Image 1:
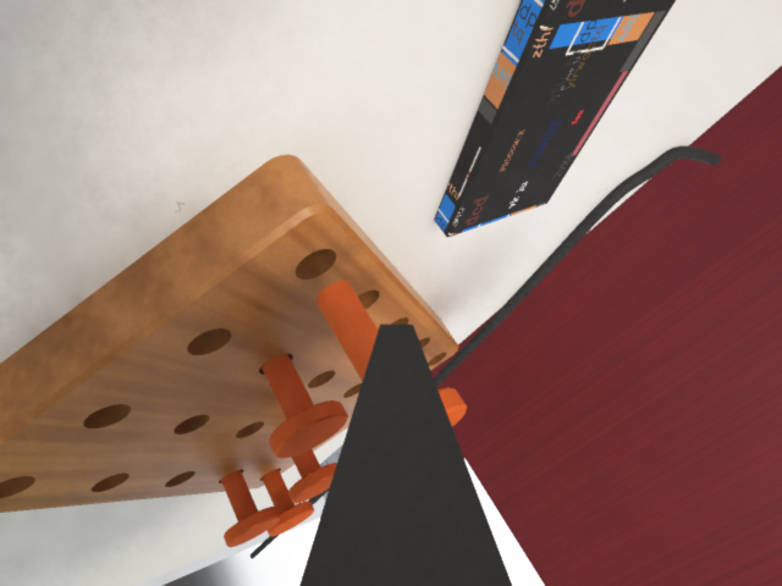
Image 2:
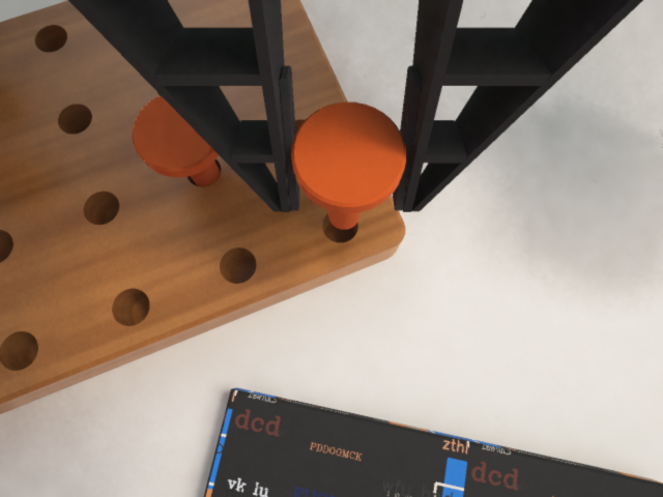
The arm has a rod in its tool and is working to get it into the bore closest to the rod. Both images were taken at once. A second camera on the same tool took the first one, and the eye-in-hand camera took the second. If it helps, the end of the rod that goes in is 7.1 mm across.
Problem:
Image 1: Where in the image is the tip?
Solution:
(333, 293)

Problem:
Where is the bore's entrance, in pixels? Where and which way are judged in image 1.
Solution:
(316, 264)

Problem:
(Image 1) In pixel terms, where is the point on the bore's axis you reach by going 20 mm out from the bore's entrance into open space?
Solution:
(365, 347)

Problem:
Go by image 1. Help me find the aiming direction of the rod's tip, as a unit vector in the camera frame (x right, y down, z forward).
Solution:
[-0.50, -0.77, 0.40]

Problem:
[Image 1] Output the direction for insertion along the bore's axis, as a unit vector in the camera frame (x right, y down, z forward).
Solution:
[-0.50, -0.77, 0.40]

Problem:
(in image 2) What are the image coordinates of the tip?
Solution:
(344, 214)

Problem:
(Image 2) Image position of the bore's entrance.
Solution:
(340, 225)

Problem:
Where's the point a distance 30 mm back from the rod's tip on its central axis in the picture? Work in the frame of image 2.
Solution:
(348, 155)

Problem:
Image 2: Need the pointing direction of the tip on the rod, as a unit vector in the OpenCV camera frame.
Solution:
[0.00, 0.24, 0.97]

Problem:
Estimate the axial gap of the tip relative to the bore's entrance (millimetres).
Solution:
7.7 mm

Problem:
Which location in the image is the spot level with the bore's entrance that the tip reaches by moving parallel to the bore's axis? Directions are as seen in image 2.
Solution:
(343, 224)

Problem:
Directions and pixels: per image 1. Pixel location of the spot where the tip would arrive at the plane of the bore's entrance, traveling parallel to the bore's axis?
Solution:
(314, 263)
